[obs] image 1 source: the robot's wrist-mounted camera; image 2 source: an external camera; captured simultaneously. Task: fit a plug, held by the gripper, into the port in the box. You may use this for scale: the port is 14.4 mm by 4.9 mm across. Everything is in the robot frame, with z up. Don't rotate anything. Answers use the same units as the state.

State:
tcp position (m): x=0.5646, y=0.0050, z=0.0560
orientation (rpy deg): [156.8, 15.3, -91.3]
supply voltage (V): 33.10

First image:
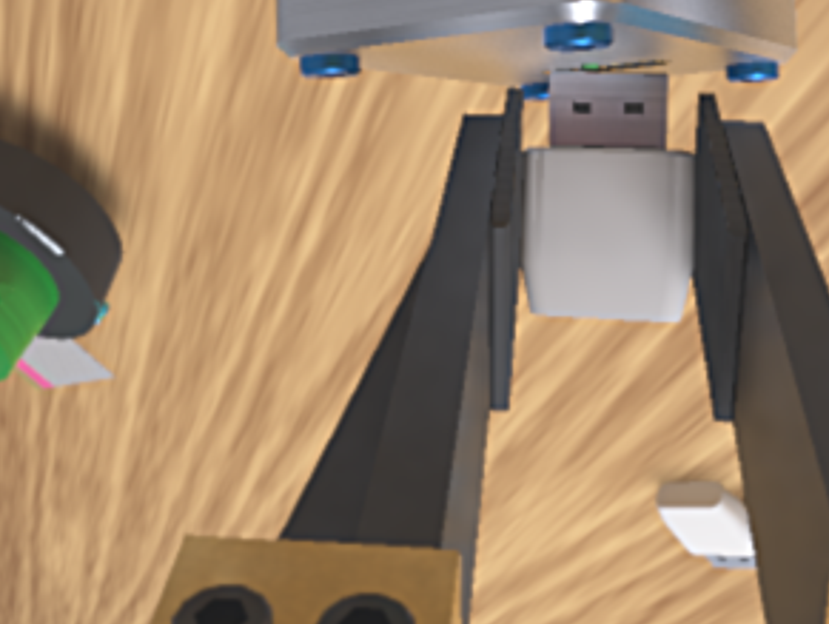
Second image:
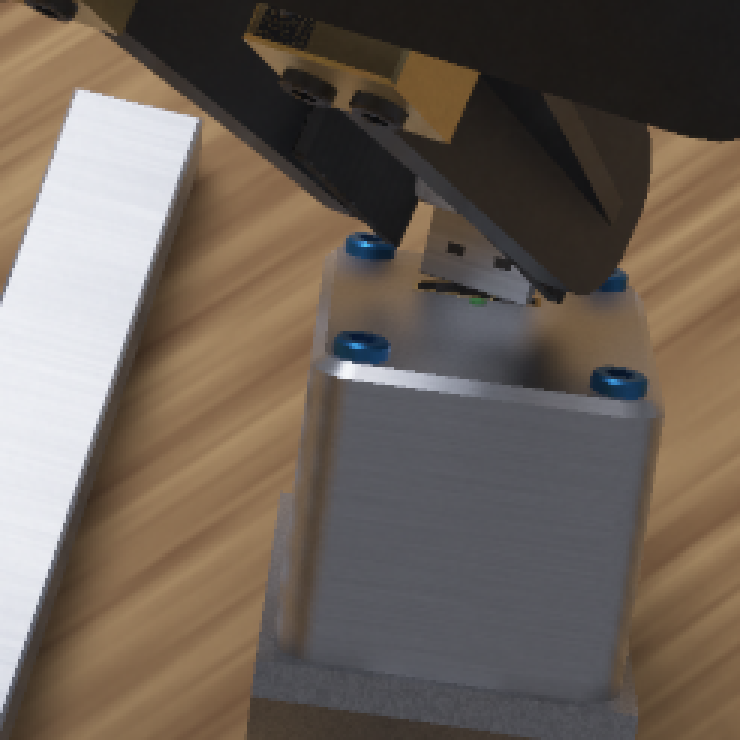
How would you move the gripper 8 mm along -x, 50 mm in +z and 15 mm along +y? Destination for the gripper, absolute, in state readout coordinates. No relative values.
x=0.5566, y=0.0200, z=0.1060
